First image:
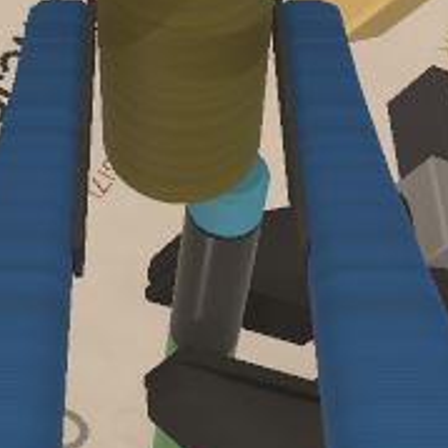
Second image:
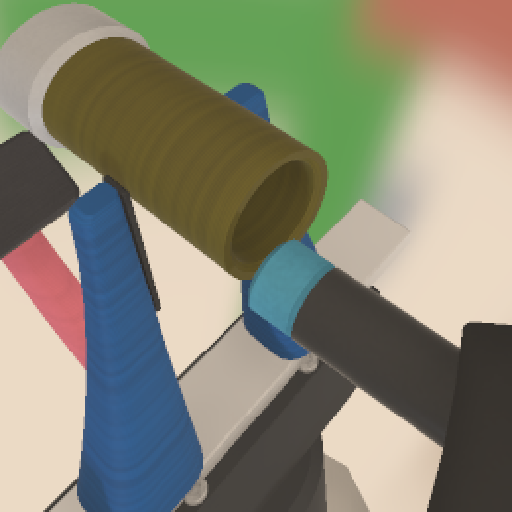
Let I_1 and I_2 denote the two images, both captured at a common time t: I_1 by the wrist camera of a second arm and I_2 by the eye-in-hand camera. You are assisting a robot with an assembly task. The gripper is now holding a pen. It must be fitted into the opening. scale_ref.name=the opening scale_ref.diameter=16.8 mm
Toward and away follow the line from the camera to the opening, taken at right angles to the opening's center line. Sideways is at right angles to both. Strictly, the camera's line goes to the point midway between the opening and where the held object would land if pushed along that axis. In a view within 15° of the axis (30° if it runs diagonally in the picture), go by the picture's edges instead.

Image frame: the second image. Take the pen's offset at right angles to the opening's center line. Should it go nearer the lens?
No
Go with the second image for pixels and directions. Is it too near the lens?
Yes
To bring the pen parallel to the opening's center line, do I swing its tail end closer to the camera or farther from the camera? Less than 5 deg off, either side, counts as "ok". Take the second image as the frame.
Closer
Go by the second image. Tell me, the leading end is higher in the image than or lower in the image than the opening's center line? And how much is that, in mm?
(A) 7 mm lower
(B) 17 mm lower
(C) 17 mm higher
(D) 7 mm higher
A
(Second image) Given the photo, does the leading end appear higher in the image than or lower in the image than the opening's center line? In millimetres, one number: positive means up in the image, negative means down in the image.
-7
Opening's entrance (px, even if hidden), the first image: (181, 133)
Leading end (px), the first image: (231, 167)
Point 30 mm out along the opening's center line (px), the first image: (178, 251)
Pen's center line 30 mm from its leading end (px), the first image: (208, 301)
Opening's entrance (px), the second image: (279, 214)
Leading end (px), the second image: (270, 270)
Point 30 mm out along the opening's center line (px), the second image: (440, 324)
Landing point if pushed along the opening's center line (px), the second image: (247, 254)
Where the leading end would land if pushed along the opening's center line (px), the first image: (232, 147)
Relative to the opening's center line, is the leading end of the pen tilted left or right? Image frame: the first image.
Right
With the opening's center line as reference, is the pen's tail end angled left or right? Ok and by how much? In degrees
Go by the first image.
Left, 3.9 deg
